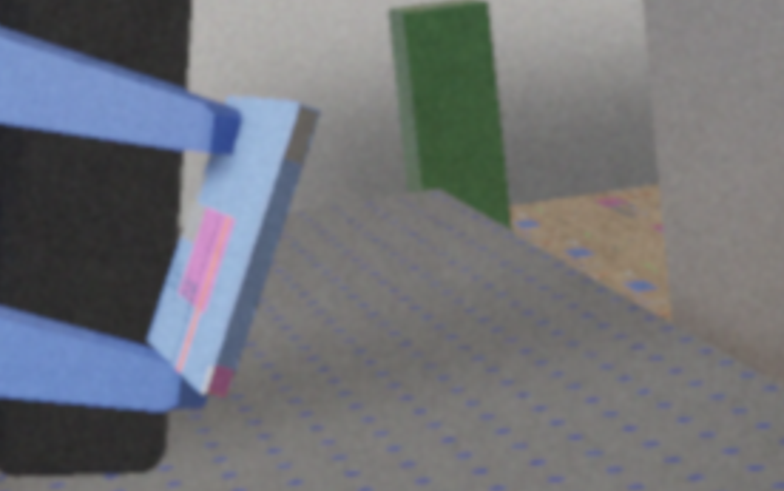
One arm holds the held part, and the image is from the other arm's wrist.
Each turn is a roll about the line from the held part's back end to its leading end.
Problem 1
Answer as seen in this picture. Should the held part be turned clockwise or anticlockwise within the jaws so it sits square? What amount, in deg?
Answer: 11° anticlockwise
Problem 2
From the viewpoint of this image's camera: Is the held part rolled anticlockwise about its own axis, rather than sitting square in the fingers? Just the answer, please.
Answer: no
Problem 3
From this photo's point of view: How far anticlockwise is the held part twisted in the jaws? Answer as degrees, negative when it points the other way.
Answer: -11
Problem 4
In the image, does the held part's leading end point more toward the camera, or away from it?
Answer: toward
